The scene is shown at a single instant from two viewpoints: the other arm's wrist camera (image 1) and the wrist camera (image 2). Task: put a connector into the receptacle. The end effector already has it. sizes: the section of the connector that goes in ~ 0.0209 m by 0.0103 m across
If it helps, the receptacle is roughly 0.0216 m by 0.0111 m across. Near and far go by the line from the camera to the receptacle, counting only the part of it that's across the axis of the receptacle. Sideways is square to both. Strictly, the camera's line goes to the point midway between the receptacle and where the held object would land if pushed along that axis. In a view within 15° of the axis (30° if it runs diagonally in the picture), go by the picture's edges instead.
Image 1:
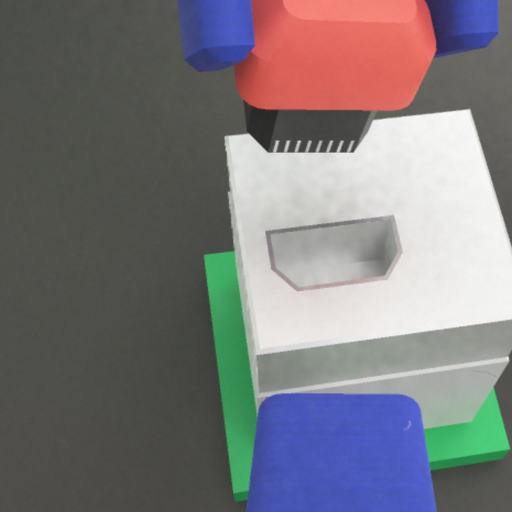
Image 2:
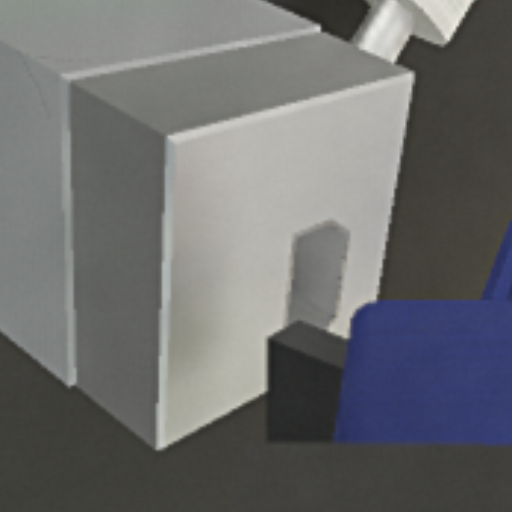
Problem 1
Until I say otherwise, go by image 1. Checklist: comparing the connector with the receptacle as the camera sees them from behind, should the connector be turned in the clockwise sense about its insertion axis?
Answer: No
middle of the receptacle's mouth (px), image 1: (336, 253)
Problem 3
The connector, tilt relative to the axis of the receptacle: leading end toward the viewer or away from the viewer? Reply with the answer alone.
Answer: away
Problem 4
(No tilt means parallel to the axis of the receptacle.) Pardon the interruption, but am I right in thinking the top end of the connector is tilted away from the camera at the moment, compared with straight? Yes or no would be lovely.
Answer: No
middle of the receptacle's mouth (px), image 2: (315, 288)
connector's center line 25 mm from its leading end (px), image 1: (338, 28)
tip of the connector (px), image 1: (307, 127)
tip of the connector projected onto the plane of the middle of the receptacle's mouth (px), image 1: (306, 172)
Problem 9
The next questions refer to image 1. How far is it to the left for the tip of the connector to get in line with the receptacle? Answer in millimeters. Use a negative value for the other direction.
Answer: -6
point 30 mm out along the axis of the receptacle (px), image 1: (347, 151)
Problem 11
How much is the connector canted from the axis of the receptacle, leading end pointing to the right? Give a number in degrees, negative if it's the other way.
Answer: -9
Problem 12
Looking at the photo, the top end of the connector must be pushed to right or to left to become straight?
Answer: left
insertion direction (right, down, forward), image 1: [-0.05, 0.43, 0.90]
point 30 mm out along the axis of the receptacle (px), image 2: (473, 385)
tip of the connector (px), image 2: (291, 391)
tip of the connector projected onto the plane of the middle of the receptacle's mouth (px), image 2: (224, 345)
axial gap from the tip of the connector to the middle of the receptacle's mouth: 13 mm
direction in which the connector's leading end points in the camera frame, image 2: [-0.84, -0.29, 0.46]
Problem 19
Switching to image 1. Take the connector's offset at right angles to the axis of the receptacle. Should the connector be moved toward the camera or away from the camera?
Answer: toward the camera
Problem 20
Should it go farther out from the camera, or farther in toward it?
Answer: Farther in toward the camera, 17 mm.
